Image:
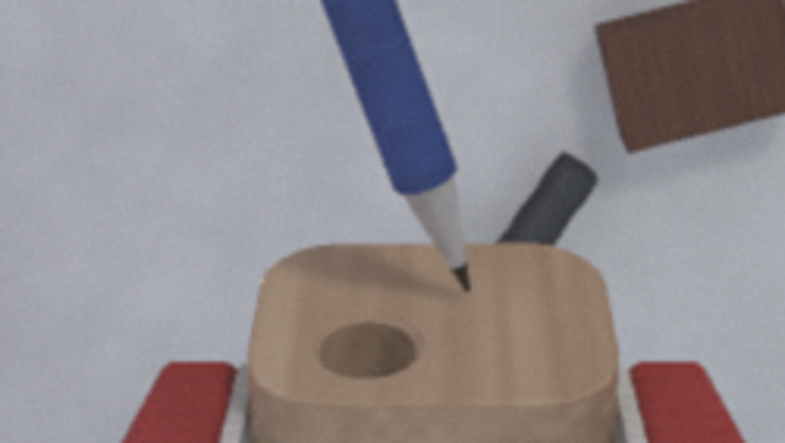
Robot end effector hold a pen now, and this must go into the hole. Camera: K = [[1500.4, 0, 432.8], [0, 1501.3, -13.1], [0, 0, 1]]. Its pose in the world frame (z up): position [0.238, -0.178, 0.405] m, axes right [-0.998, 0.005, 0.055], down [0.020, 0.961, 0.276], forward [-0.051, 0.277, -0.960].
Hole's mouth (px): (367, 344)
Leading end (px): (467, 290)
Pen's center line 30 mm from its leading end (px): (371, 34)
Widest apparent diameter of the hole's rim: 98 px
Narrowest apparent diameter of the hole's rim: 57 px
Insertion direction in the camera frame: [0.00, 0.93, 0.37]
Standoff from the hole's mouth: 1.3 mm
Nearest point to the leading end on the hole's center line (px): (367, 333)
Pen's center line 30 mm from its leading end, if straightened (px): (470, 25)
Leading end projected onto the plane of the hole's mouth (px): (467, 300)

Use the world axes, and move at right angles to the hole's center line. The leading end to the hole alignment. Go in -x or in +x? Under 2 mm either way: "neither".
+x

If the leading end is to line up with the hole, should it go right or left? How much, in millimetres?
Left, 10.2 mm

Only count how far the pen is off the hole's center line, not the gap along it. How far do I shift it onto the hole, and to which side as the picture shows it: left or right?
10.2 mm to the left

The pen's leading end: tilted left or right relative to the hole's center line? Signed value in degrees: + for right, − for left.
19

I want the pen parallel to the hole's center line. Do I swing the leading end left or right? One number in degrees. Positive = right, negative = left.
-19

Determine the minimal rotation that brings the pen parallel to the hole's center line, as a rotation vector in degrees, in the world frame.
[-4, -2, -19]

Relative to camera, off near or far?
Far

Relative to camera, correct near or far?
Near

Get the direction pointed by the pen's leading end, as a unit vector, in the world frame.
[-0.32, 0.95, -0.02]

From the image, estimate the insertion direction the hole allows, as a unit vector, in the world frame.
[0.00, 1.00, -0.10]

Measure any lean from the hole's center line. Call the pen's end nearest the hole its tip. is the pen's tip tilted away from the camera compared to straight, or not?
no

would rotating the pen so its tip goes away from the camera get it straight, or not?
yes
